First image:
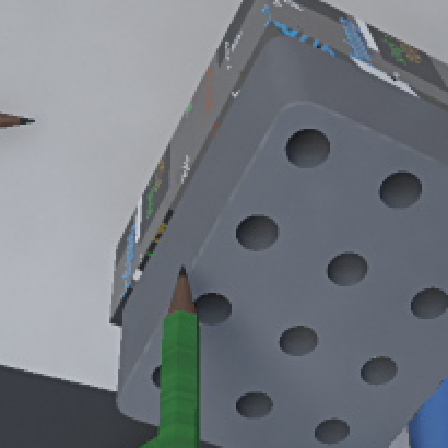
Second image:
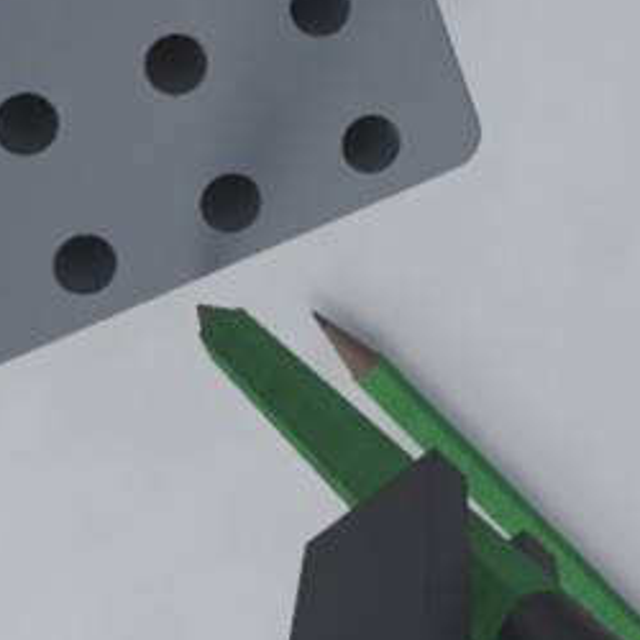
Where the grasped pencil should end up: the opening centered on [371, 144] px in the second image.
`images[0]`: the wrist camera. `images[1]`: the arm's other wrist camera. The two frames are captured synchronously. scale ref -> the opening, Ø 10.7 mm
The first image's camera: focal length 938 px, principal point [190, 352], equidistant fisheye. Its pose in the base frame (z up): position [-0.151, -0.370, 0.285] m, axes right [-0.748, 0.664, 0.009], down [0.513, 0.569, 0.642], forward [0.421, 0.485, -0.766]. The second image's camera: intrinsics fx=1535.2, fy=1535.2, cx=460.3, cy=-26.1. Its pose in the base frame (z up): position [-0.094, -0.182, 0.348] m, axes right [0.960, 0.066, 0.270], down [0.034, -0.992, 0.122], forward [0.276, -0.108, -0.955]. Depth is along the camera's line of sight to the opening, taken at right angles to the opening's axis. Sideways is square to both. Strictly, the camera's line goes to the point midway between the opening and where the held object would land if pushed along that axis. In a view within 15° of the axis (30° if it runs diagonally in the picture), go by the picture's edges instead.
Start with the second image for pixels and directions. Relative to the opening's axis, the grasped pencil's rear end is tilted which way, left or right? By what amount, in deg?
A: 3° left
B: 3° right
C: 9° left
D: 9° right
D
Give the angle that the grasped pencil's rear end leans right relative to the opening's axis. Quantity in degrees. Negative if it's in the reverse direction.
+9
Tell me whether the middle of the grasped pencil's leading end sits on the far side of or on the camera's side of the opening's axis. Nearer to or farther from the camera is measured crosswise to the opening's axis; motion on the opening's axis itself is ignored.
far side
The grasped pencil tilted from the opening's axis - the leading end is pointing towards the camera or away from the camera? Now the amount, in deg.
away, 1°
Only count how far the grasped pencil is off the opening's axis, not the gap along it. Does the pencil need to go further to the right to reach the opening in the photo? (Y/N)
Y
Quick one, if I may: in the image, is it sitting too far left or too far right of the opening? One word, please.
left
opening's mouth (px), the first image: [171, 377]
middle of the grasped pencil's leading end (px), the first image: [182, 266]
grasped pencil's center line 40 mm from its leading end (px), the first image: [180, 391]
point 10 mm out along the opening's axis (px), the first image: [170, 401]
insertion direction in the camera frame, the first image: [-0.01, -0.64, 0.77]
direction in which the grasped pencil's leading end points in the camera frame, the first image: [0.01, -0.75, 0.66]
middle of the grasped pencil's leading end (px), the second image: [198, 306]
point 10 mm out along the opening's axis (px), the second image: [383, 157]
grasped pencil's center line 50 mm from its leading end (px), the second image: [280, 385]
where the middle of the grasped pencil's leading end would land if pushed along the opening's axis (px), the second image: [196, 299]
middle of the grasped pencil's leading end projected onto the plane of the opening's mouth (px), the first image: [182, 258]
